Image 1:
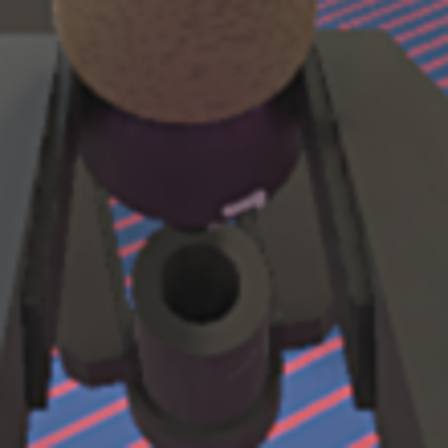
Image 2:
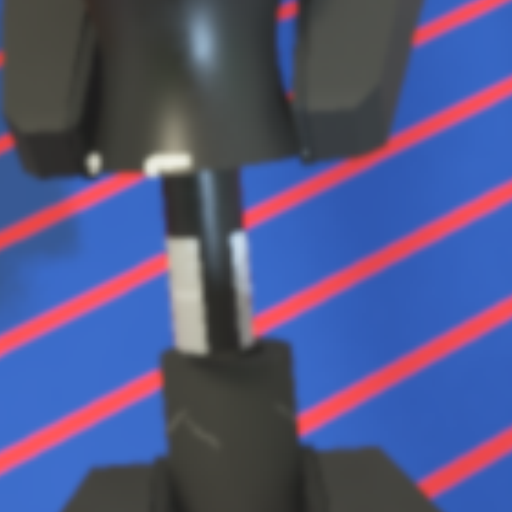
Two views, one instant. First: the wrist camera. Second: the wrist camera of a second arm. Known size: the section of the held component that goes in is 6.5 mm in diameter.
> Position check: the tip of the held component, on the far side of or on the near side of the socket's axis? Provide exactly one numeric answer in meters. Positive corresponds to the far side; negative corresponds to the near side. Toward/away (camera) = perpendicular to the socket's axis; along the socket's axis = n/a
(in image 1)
0.0063
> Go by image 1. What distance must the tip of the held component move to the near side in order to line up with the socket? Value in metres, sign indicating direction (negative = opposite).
0.0063
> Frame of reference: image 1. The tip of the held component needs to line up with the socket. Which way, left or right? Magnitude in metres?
0.0004 m right
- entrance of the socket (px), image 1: x=199, y=283
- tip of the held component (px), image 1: x=192, y=197
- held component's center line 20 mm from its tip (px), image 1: x=187, y=79
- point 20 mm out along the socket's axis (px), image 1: x=196, y=172
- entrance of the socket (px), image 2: x=225, y=351
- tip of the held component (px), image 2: x=215, y=343
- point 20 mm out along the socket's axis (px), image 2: x=204, y=117
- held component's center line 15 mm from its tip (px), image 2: x=199, y=159
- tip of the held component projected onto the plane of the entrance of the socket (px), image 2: x=217, y=369
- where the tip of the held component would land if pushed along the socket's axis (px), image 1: x=192, y=208
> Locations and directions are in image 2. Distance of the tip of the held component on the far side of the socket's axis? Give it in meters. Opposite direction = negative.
-0.0063
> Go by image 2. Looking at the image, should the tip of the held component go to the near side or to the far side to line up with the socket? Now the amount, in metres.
0.0063 m to the far side
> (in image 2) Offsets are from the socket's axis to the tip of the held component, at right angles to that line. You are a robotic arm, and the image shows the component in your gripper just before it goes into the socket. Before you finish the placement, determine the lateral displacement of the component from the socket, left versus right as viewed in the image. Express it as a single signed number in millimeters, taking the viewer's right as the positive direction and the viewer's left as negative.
-0.8 mm
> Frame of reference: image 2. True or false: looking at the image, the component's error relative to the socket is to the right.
False
